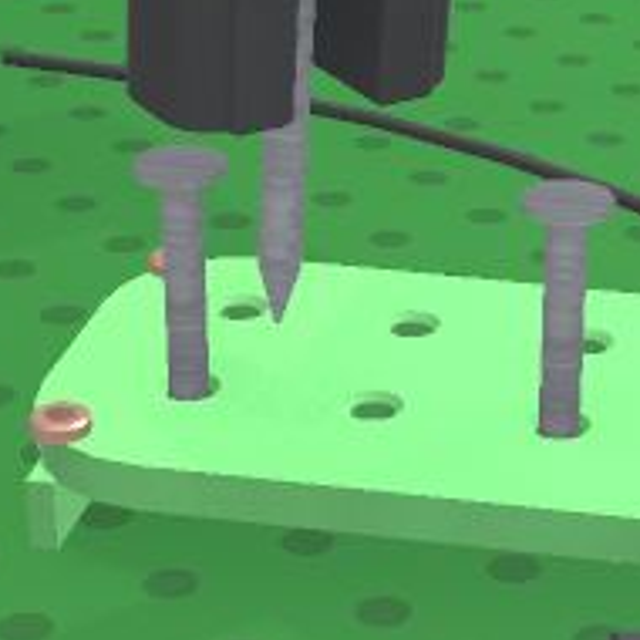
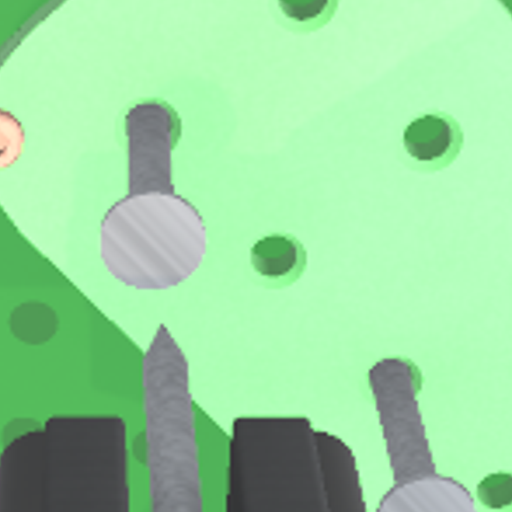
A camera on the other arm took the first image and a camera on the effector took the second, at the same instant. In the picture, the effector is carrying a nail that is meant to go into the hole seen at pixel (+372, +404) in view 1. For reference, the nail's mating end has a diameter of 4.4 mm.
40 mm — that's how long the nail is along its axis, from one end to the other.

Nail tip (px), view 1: (277, 322)
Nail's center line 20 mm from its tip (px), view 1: (285, 142)
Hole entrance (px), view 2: (274, 260)
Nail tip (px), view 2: (161, 327)
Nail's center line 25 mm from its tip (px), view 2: (174, 480)
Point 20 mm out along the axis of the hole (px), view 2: (290, 354)
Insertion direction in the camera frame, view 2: [0.03, -0.51, 0.86]
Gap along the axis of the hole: 14 mm
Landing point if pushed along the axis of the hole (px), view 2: (159, 265)
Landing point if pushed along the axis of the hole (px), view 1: (279, 439)
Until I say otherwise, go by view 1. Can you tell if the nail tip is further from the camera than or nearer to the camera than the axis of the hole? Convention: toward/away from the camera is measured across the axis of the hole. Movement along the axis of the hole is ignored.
Nearer
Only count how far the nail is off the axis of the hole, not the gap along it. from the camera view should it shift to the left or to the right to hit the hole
to the right
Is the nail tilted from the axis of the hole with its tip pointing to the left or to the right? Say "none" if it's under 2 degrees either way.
Left
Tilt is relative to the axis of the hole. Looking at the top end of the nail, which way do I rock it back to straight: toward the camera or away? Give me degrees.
Away from the camera, 2°
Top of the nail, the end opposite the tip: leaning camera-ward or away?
Camera-ward
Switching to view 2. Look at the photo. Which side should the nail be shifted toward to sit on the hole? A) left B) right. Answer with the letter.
B
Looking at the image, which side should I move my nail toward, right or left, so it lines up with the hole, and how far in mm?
Right, 12 mm
